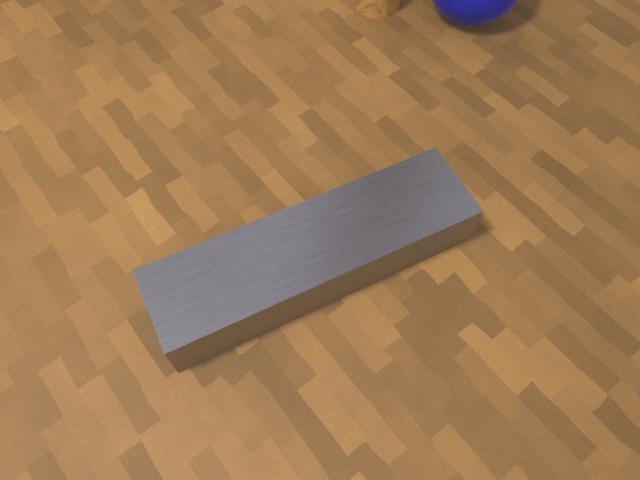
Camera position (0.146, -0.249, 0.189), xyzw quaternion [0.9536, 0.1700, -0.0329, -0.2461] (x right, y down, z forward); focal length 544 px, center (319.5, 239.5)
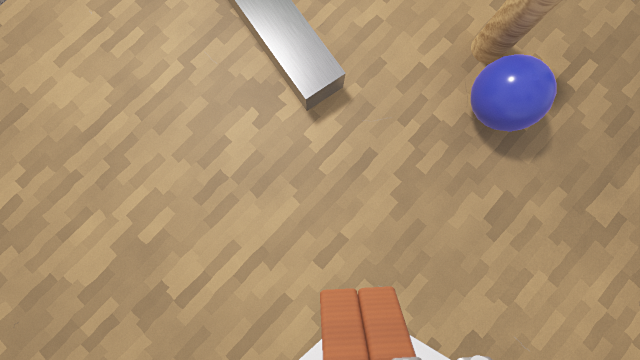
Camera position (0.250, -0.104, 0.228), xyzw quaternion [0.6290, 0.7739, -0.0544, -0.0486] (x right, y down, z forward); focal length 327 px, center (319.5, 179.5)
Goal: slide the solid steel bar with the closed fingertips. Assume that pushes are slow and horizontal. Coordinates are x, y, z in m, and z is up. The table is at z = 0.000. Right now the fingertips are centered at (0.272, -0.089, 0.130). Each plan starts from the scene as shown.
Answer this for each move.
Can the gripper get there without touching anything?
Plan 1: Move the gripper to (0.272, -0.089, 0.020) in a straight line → Yes.
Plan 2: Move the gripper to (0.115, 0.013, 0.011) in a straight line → No.
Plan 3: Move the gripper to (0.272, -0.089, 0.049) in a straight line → Yes.
